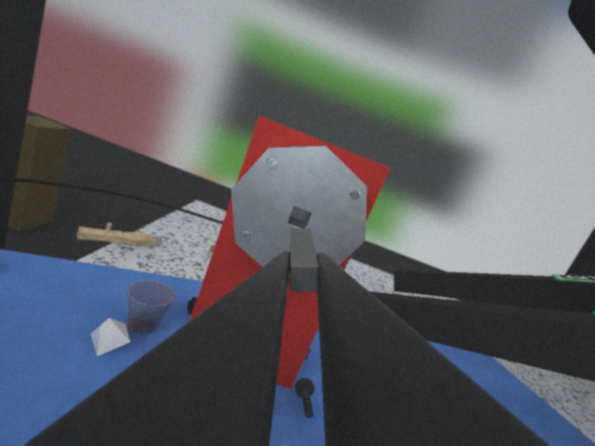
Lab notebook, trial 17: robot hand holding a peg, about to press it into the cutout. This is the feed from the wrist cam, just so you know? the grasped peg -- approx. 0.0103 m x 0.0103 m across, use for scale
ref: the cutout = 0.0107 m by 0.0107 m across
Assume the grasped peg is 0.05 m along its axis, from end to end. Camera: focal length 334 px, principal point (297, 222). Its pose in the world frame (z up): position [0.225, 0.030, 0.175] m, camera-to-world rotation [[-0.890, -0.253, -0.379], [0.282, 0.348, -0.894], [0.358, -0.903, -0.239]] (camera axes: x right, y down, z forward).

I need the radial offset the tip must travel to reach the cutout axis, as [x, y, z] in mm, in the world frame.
[2.5, -0.9, 4.0]

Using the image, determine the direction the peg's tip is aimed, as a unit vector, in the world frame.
[-0.28, -0.96, 0.00]

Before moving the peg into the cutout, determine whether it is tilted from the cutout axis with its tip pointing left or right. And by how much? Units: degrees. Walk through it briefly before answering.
Tip at (300, 237)
50 mm back along its center line: (304, 278)
If it were straight, that would be at (297, 276)
The difference has a component of 6.3 px right
At about 2.71 px/mm, that's 6.3 / 2.71 = 2.3 mm
Its back end leans asin(2.3 / 50) = 3° that way, so its tip points left
Answer: left, 3°

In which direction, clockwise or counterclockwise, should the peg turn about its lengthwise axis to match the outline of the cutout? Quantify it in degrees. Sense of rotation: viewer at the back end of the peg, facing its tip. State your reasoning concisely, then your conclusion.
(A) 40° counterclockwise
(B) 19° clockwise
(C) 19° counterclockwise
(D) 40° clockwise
Across its tip, its midline runs from (290, 237) to (310, 238)
Matched to the cutout, that would run from (291, 234) to (309, 241)
So it's rolled about 19° counterclockwise
Answer: B

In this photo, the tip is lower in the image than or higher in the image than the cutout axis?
lower

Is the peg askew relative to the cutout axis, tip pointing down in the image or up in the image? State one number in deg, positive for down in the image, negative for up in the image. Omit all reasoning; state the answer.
-1
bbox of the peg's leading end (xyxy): [290, 228, 310, 247]
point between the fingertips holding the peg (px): (303, 261)
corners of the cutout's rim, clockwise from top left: (294, 206), (311, 213), (304, 229), (287, 223)
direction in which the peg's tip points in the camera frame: [-0.02, -0.26, 0.97]

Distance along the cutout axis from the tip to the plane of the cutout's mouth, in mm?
Can't tell exactly when looking along the axis: roughly 6 to 26 mm. A side view would settle it.
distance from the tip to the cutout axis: 4.8 mm
